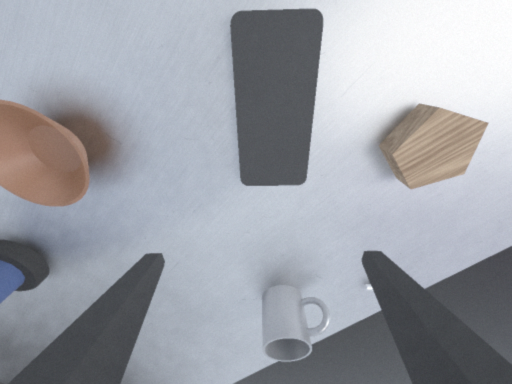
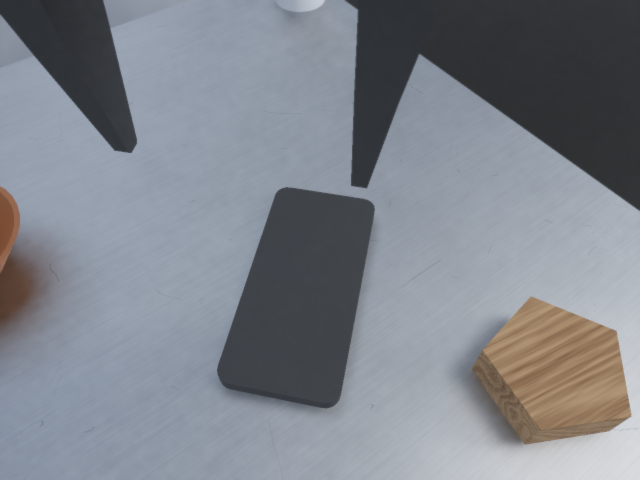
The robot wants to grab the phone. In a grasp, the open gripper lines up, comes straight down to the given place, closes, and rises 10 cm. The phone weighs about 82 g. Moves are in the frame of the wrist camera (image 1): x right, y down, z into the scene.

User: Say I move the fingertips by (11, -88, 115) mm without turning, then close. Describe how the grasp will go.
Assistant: It's held firmly, and lifts cleanly.

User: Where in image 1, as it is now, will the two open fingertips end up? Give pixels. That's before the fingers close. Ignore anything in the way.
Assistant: (225, 134) and (315, 131)

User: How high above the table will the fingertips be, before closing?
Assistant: 6 mm
